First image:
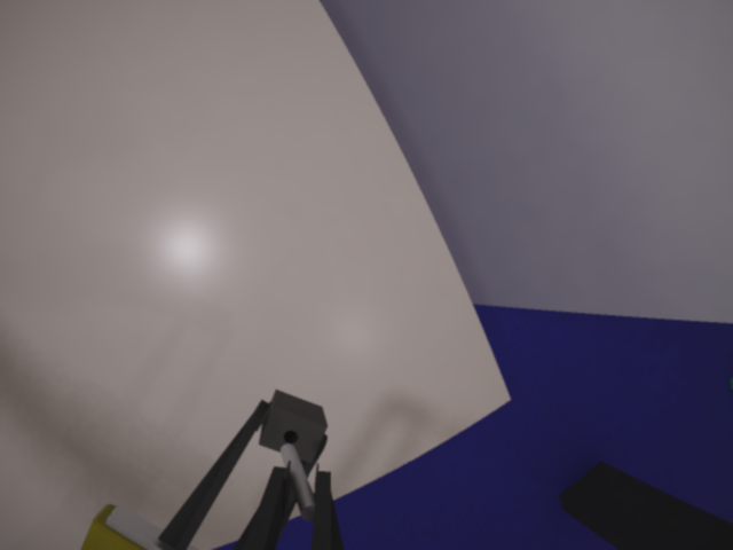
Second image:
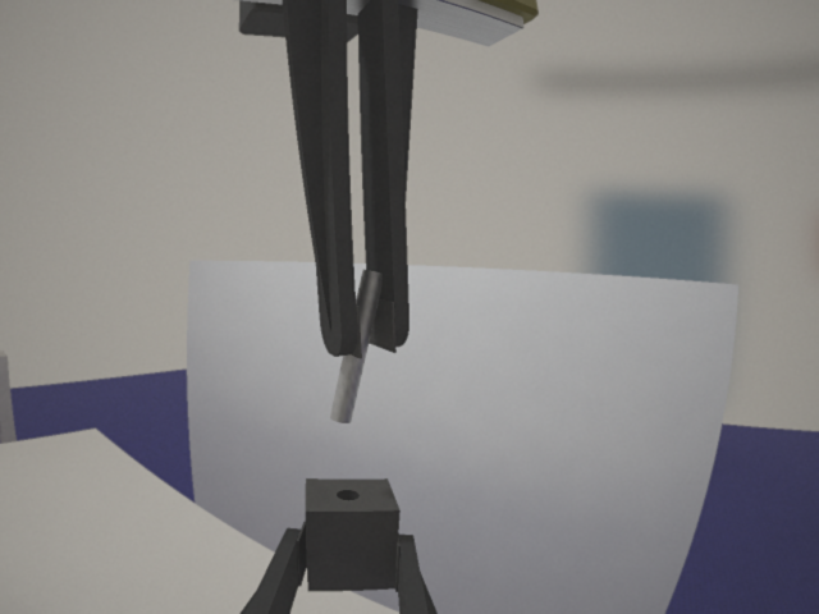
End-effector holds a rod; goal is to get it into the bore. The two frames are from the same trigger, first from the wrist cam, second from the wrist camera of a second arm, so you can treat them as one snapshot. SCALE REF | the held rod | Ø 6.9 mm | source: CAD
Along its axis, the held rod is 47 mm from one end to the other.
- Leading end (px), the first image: [288, 450]
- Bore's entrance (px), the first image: [290, 437]
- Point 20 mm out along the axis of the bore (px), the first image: [291, 453]
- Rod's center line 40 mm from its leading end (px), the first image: [306, 501]
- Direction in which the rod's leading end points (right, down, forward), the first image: [-0.32, -0.06, 0.94]
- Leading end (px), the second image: [340, 419]
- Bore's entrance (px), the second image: [347, 495]
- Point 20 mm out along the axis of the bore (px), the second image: [349, 439]
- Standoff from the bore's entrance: 25.5 mm
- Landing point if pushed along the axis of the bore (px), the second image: [338, 490]
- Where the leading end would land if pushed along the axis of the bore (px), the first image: [287, 430]
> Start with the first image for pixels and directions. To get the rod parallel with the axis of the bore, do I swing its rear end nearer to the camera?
Yes
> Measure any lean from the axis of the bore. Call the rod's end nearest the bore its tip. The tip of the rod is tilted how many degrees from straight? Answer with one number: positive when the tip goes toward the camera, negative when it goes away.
+4°
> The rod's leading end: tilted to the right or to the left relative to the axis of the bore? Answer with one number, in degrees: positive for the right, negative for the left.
-9
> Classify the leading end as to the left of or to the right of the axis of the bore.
Left
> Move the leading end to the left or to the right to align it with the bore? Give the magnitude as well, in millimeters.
Right, 1.5 mm
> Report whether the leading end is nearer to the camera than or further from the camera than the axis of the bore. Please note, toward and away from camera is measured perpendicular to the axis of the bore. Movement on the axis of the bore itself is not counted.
Nearer
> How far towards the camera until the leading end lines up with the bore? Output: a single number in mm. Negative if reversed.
-3.8
